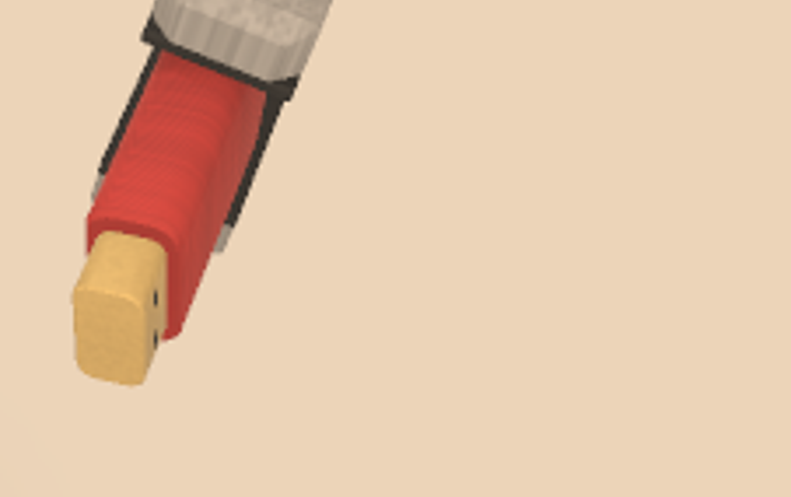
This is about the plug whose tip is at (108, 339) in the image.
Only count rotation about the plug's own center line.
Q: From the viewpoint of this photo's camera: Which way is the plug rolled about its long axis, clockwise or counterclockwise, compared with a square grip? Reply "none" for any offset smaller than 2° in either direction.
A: counterclockwise

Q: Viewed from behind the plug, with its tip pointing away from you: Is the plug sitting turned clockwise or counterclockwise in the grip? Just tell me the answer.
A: clockwise

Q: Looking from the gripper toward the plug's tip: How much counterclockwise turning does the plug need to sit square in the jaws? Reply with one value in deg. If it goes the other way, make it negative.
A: 15
